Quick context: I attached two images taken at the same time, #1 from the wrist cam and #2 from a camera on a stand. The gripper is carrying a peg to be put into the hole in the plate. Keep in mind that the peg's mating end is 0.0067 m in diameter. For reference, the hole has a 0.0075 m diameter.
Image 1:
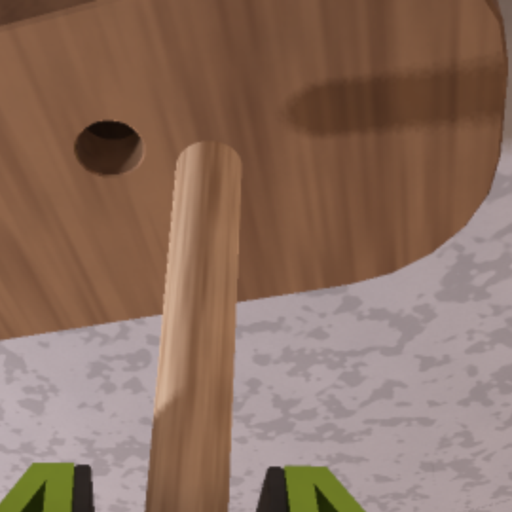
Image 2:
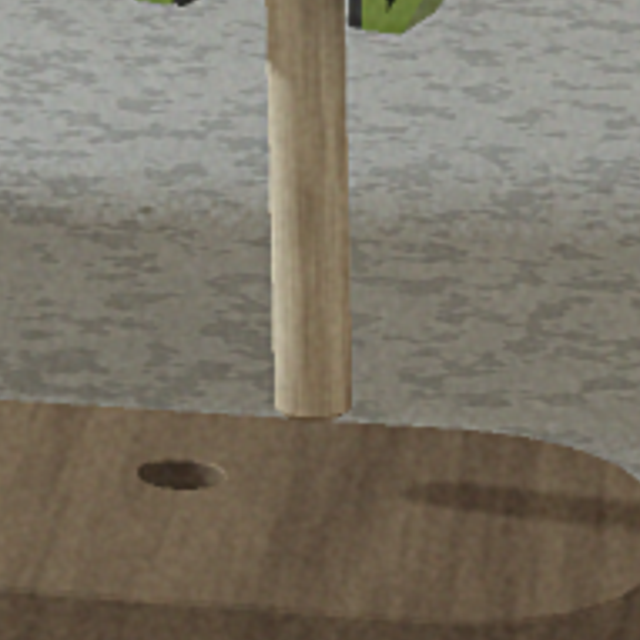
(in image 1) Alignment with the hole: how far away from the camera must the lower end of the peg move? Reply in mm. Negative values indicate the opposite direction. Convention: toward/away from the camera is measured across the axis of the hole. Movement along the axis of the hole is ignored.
3.9
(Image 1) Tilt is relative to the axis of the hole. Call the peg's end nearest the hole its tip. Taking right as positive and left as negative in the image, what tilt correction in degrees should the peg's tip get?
-3°
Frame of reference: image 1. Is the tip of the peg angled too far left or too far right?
Too far right
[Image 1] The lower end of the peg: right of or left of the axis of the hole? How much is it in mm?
Right, 10.7 mm
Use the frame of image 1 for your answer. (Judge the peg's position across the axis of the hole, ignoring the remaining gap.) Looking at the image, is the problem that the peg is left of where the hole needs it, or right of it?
It's right of it.
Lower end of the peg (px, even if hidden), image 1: (209, 163)
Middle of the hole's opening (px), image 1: (109, 149)
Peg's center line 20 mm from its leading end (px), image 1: (199, 313)
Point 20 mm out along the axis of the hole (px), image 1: (100, 287)
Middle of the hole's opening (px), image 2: (181, 473)
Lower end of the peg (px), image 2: (314, 411)
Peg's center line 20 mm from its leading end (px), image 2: (309, 193)
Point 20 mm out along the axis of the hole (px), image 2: (187, 260)
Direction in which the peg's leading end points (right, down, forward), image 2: [0.07, 0.96, 0.27]
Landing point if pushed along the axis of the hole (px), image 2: (311, 479)
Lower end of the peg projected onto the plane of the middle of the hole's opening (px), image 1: (208, 121)
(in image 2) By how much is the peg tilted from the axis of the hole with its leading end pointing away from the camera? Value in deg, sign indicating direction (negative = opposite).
-1
